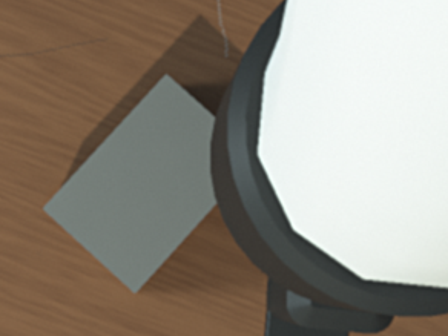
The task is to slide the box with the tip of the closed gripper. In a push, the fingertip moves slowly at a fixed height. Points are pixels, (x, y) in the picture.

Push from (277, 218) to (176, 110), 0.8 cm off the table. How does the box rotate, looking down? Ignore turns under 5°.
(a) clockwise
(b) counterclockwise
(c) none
b
